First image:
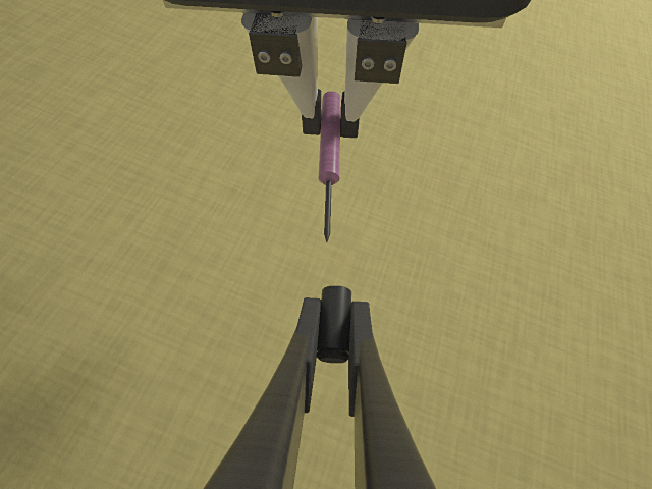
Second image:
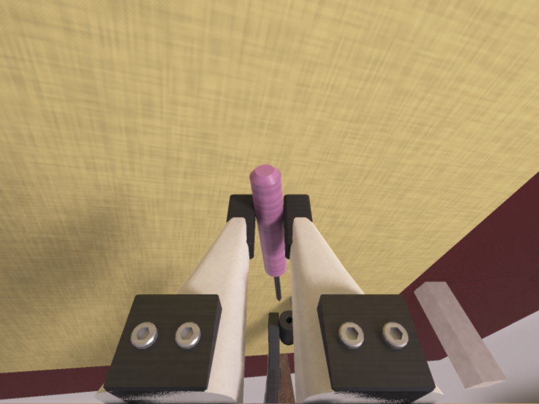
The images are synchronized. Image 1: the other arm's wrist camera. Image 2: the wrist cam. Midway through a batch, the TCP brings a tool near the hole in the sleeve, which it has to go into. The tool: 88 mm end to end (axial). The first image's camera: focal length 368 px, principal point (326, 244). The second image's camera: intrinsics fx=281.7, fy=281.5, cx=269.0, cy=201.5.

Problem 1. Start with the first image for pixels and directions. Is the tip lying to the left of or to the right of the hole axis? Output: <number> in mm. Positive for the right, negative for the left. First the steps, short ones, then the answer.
Tip at (326, 242), hole at (336, 290)
Gap along the axis ≈ 21.2 mm
Pushed straight in, it lands at (322, 291)
Its miss has a component of 14.0 px to the left
Scale that way ≈ 2.6 px/mm
Offset = 14.0 / 2.6 = 5.4 mm
Answer: -5.4
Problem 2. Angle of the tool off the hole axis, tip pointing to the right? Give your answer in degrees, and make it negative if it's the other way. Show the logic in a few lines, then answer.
Tip at (326, 242)
50 mm back along its center line: (329, 150)
If it were straight, that would be at (334, 150)
The difference has a component of 4.6 px to the left
At about 2.09 px/mm, that's 4.6 / 2.09 = 2.2 mm
Its tail end leans asin(2.2 / 50) = 3° that way, so its tip points to the right
Answer: +3
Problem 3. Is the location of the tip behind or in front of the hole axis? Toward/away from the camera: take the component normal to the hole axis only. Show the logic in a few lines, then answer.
The first image: tip at (326, 242), hole at (336, 290)
The second image: tip at (279, 301), hole at (289, 319)
Let g be the gap along the axis, d the offset away from the first image's camera, and s the offset to the right in the first image
s ≈ -5.4 mm
In the first image it looks 19.3 mm out along the axis: 0.93 g - 0.36 d - 0.01 s = 19.3
In the second image it looks 8.7 mm out along the axis: 0.37 g + 0.92 d + 0.11 s = 8.7
Solving: g = 21.3 mm, d = 1.5 mm
Answer: behind
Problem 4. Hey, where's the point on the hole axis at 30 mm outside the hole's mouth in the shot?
(341, 223)
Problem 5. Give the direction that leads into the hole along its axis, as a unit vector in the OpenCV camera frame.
[-0.07, 0.88, -0.47]
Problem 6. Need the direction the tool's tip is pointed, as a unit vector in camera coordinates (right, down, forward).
[-0.03, 0.88, -0.47]
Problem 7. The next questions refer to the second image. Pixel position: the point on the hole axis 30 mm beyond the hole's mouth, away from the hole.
(290, 295)
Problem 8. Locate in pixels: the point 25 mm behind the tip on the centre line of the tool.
(276, 276)
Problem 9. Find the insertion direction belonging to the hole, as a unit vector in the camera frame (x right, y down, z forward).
[0.03, 0.70, 0.71]
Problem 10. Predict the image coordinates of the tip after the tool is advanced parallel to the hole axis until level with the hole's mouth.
(279, 317)
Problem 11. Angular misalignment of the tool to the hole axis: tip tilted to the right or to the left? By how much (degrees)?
3° right
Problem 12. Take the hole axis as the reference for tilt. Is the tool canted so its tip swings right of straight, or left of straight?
Right
